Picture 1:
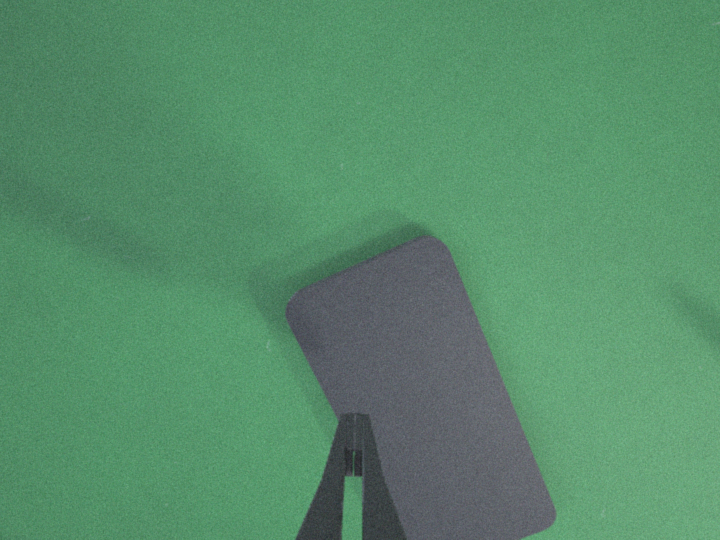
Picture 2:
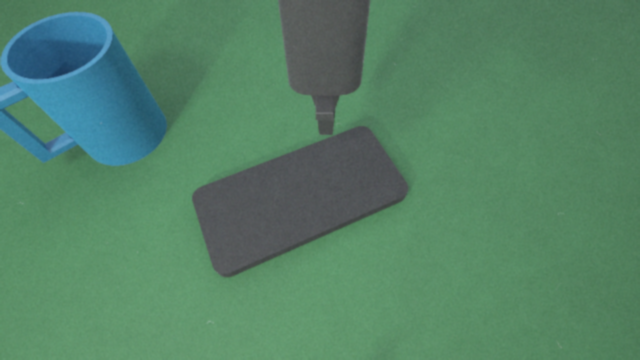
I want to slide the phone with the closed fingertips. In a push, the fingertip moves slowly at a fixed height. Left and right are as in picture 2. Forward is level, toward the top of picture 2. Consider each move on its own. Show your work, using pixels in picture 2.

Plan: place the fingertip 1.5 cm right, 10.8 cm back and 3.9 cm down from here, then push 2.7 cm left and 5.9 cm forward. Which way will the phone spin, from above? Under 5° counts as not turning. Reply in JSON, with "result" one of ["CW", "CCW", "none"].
Center of mass: (300, 194)
Path: (349, 292) to (310, 213)
The line of the push goes through the center of mass.
That leaves almost no lever to turn it.
Answer: {"result": "none"}

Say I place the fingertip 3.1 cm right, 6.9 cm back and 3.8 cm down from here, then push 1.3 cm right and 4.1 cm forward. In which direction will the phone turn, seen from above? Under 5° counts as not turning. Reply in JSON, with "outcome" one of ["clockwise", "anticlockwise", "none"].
Center of mass: (300, 194)
Path: (369, 237) to (382, 187)
Looking along the push, its line passes 6.0 cm right of the center of mass.
Pushing on the right turns it counterclockwise.
Answer: {"outcome": "anticlockwise"}

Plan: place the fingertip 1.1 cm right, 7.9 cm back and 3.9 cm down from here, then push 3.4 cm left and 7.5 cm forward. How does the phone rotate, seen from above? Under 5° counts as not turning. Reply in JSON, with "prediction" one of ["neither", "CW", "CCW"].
Center of mass: (300, 194)
Path: (342, 250) to (297, 163)
Looking along the push, its line passes 0.9 cm right of the center of mass.
Pushing on the right turns it counterclockwise.
Answer: {"prediction": "CCW"}

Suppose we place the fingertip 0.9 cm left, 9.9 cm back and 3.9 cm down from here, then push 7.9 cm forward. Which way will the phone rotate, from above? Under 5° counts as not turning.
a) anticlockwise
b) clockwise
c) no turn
Center of mass: (300, 194)
Path: (315, 277) to (315, 179)
Looking along the push, its line passes 1.2 cm right of the center of mass.
Pushing on the right turns it counterclockwise.
Answer: a

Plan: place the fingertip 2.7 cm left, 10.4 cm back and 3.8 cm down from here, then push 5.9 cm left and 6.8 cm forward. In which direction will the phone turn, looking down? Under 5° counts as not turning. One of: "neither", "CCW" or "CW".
Center of mass: (300, 194)
Path: (288, 285) to (218, 198)
Looking along the push, its line passes 5.1 cm left of the center of mass.
Pushing on the left turns it clockwise.
Answer: CW
